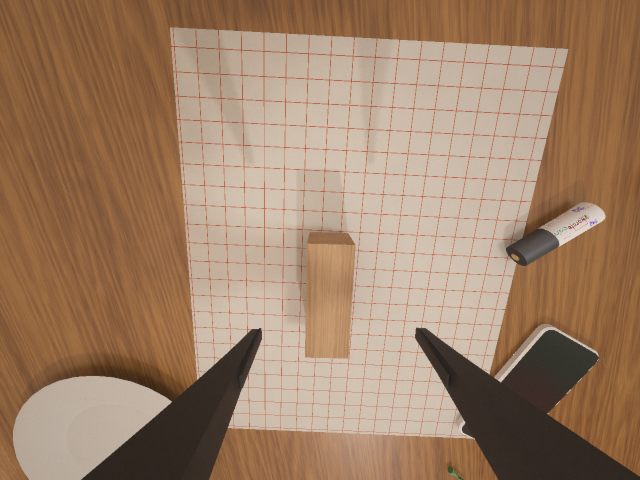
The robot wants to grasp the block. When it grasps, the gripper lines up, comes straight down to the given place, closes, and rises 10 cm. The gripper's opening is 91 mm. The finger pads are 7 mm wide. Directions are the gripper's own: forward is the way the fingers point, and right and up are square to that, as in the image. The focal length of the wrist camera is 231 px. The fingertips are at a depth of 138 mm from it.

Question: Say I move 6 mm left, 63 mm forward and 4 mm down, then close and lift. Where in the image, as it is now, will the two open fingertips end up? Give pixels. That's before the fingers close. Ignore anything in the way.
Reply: (274, 292) and (379, 292)

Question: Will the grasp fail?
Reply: No

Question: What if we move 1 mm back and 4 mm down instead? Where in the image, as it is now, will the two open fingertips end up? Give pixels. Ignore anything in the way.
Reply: (261, 341) and (415, 340)

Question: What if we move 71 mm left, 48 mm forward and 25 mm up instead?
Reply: (184, 267) and (301, 266)
